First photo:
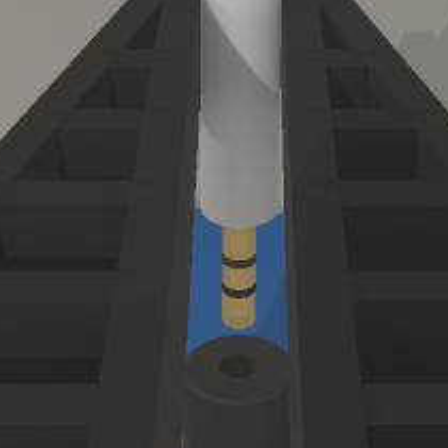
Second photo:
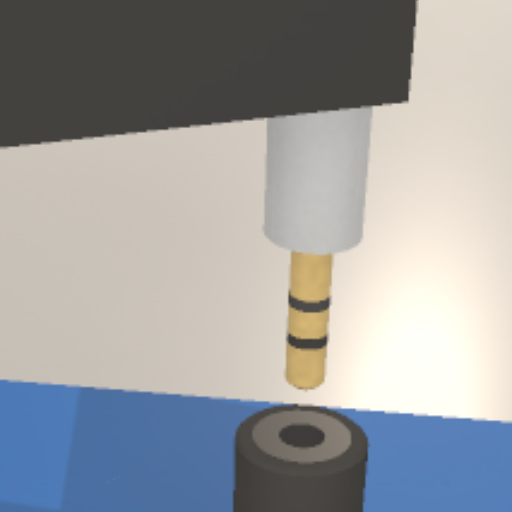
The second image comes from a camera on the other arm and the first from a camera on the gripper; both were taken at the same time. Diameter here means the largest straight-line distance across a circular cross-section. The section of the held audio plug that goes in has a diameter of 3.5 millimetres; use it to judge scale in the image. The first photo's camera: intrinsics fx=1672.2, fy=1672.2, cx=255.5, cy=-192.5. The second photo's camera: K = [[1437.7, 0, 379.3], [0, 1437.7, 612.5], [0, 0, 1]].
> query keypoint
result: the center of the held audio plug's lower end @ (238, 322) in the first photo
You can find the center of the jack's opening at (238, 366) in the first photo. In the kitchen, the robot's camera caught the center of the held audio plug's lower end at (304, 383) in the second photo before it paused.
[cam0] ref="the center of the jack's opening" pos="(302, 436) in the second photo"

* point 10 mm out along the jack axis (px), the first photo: (238, 285)
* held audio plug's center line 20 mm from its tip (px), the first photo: (240, 155)
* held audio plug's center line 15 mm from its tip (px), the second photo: (313, 221)
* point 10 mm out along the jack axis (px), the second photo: (307, 336)
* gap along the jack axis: 5.5 mm
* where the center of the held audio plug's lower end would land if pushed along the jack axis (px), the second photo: (301, 436)
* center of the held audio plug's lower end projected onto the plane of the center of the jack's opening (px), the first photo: (238, 366)
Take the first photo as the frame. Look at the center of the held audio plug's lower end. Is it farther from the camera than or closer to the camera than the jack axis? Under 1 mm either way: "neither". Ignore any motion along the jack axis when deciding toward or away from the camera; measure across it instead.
neither
